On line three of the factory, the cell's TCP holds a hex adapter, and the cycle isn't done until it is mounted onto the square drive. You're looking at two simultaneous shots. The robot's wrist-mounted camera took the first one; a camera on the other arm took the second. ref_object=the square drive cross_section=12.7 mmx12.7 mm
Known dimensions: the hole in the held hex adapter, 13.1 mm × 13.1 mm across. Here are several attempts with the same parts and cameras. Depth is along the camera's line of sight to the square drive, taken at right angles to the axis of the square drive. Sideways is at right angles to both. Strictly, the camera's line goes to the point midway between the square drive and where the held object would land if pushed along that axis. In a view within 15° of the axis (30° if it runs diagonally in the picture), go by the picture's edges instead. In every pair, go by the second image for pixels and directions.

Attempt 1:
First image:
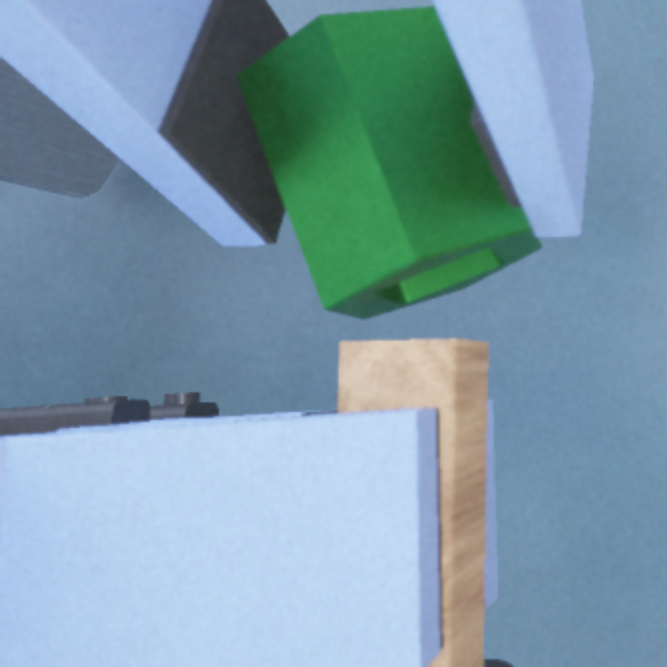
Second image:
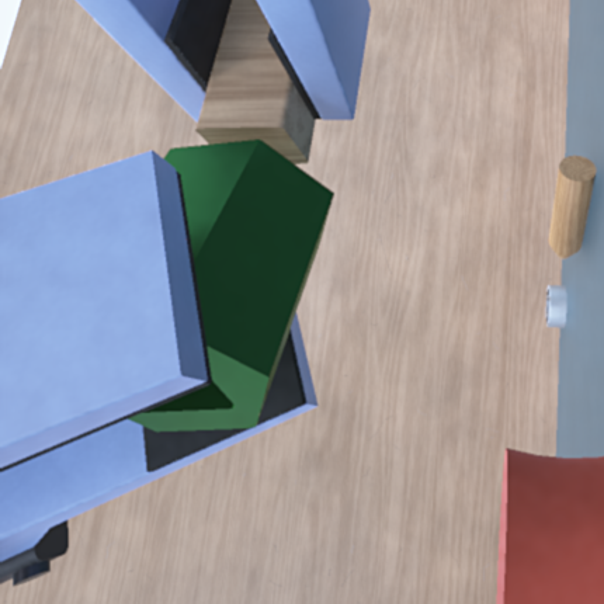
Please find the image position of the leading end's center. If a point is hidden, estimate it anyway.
[250, 199]
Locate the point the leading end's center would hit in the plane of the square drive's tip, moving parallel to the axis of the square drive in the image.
[260, 154]

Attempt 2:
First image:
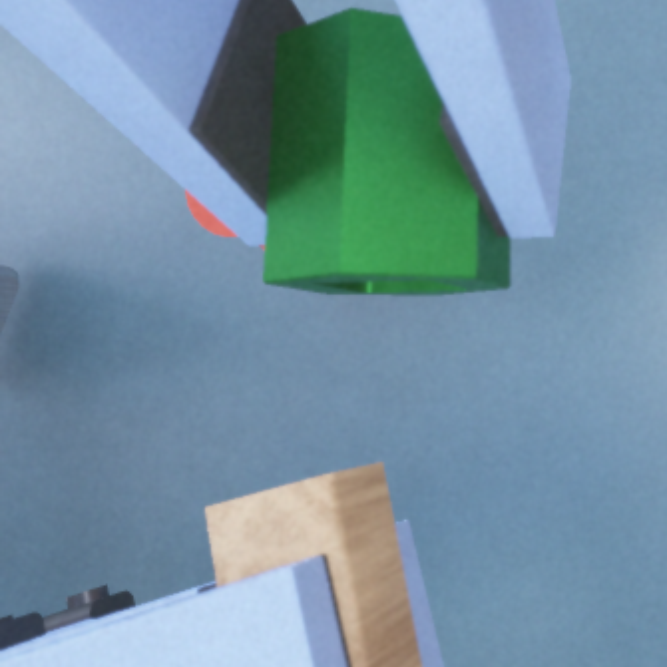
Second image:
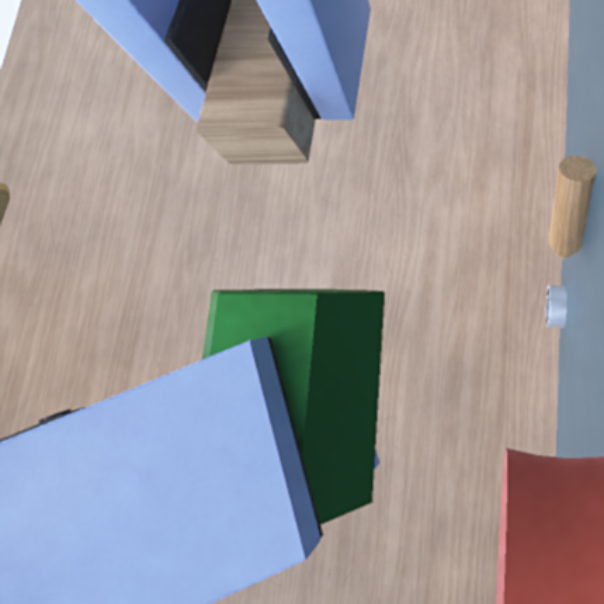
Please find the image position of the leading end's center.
[298, 290]
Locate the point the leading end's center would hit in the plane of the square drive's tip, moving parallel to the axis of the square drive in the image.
[316, 175]

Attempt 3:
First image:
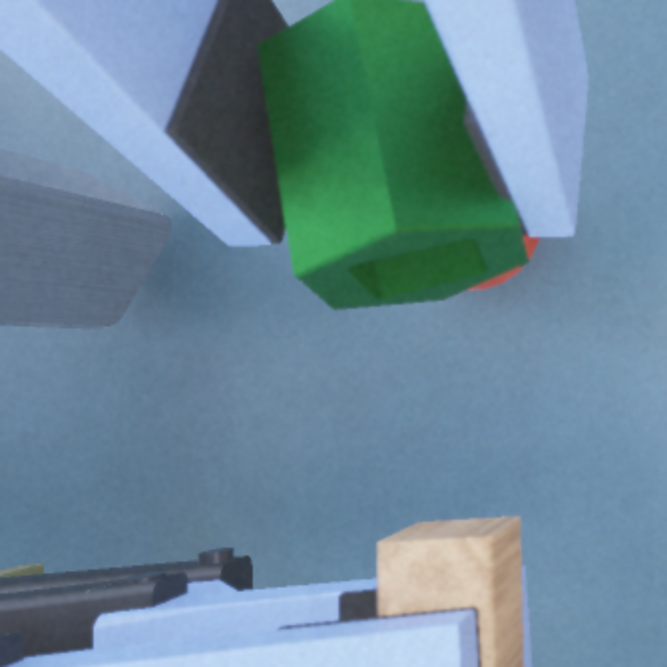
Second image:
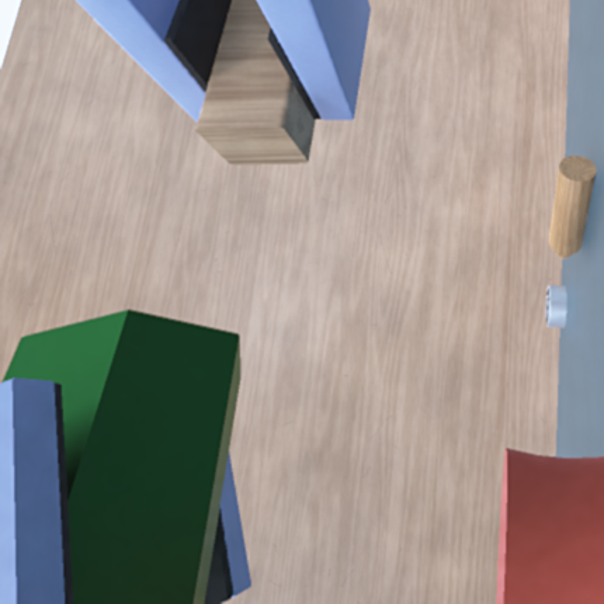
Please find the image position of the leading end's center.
[142, 356]
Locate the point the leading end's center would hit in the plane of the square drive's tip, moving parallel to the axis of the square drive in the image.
[200, 147]

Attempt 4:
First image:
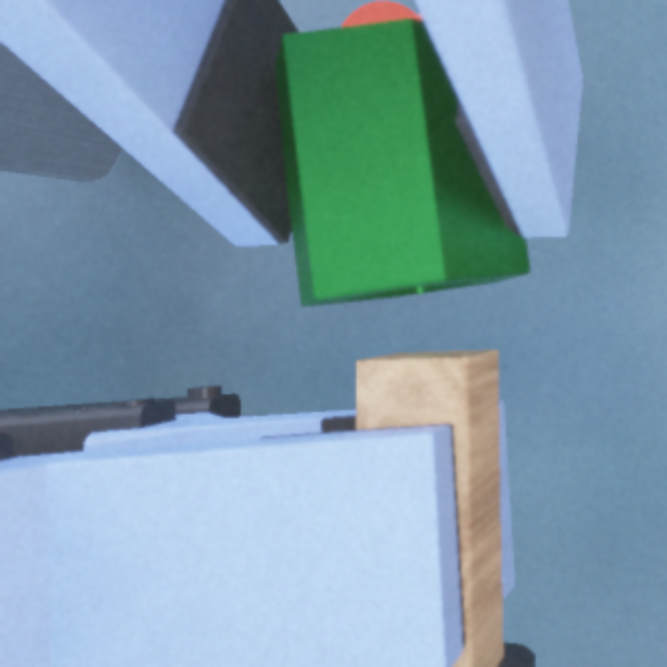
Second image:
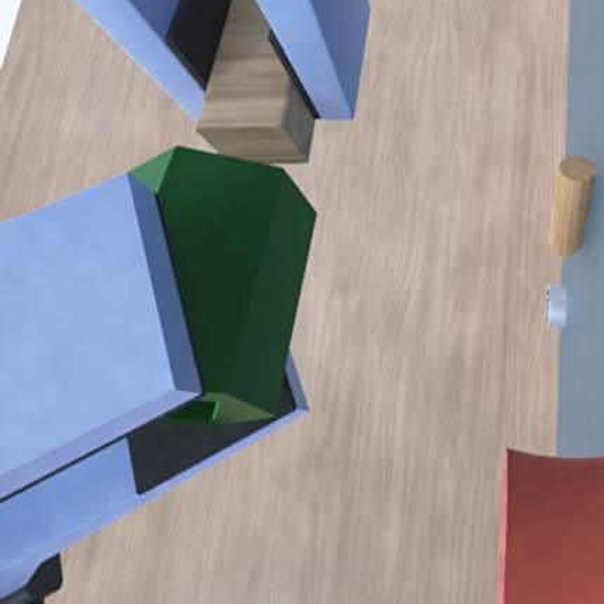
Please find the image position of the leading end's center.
[224, 193]
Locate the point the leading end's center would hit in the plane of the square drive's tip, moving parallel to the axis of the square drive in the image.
[236, 145]

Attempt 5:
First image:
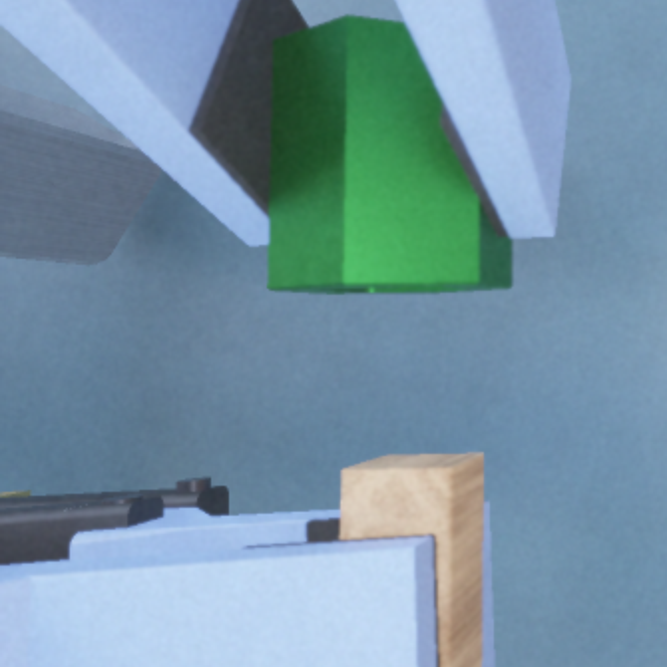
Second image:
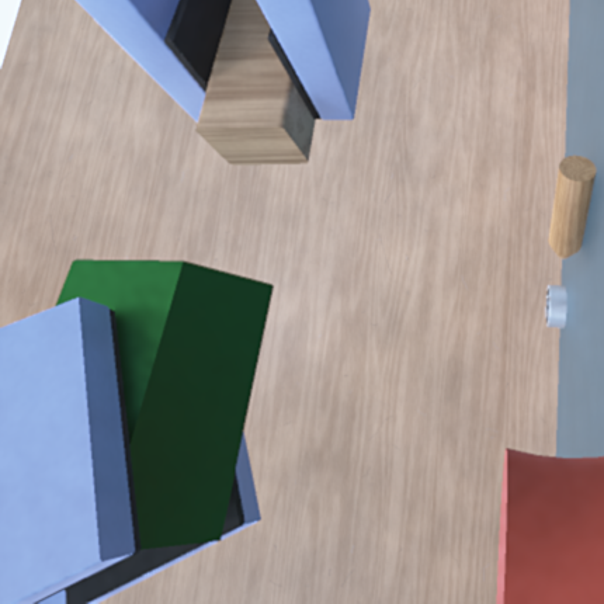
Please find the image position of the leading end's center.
[176, 282]
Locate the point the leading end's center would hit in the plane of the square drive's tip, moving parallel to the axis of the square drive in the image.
[212, 147]

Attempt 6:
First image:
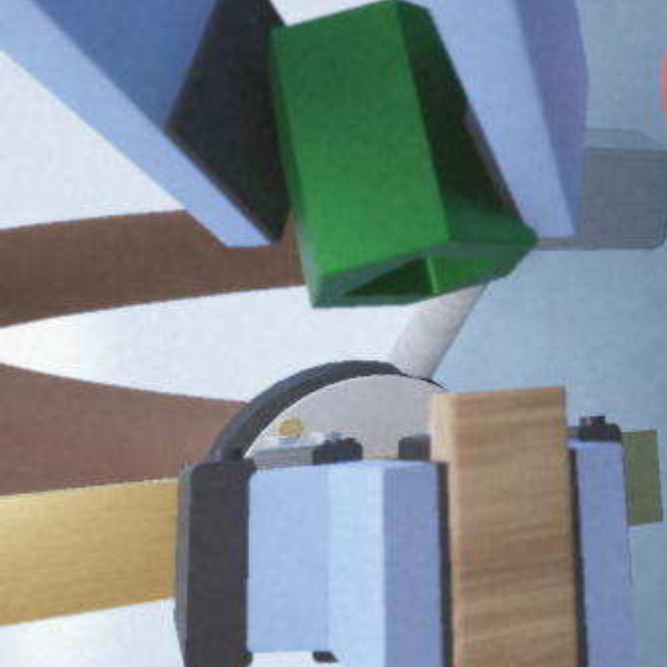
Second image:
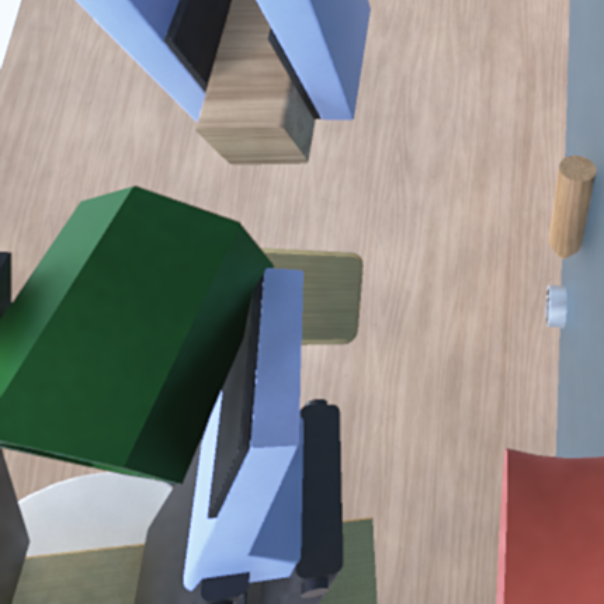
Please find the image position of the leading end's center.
[182, 232]
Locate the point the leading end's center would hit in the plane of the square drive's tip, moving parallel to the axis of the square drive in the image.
[205, 148]
